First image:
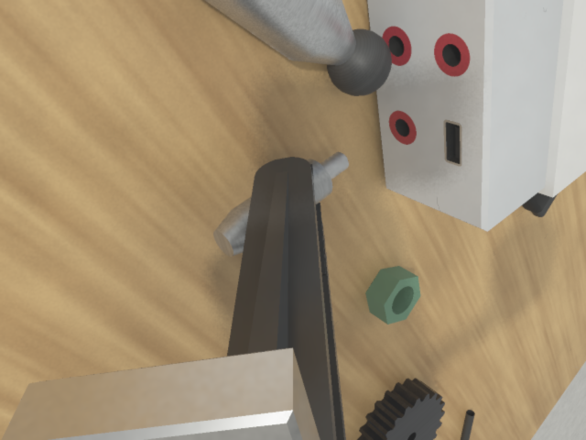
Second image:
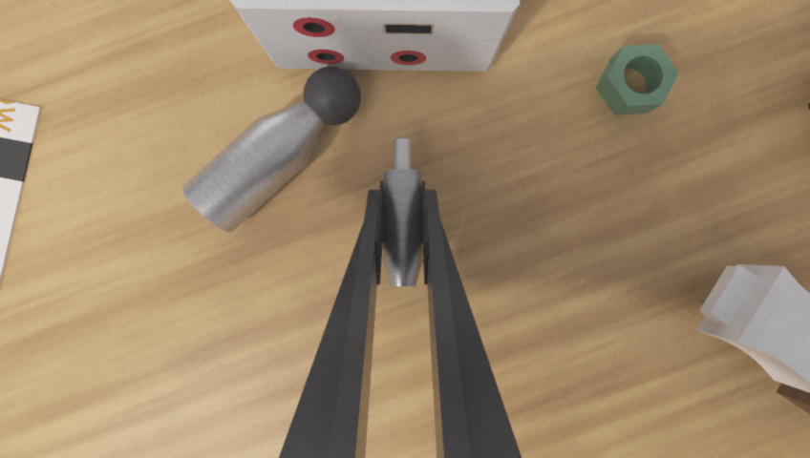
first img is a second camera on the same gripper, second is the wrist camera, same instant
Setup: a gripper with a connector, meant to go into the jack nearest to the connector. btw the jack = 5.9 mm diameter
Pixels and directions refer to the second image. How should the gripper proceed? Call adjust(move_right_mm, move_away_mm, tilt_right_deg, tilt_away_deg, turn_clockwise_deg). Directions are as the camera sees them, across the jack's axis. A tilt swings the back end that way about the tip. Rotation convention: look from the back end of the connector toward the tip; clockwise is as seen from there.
adjust(1.4, 0.7, -1, 6, 0)
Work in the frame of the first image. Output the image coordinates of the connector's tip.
[343, 159]
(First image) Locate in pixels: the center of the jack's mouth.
[402, 127]
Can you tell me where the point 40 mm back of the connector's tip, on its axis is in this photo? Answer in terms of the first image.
[237, 233]
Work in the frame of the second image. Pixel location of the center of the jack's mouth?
[408, 58]
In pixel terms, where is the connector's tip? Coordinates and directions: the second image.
[402, 138]
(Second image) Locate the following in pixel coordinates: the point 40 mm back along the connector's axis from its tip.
[402, 271]
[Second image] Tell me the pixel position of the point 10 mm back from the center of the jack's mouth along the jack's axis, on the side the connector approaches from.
[407, 90]
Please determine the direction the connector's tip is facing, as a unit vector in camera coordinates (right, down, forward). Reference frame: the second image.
[0.00, -0.99, 0.15]
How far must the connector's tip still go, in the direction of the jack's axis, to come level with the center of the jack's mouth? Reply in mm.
25 mm
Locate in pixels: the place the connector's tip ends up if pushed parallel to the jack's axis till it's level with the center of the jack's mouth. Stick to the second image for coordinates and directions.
[403, 56]
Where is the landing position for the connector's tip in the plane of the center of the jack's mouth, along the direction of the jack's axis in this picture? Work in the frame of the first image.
[403, 124]
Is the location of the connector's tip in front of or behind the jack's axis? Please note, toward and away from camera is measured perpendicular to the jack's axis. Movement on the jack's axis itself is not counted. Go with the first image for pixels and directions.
in front
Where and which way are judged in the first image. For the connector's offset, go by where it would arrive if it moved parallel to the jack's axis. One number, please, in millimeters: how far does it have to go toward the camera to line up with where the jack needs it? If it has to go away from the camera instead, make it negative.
-1 mm
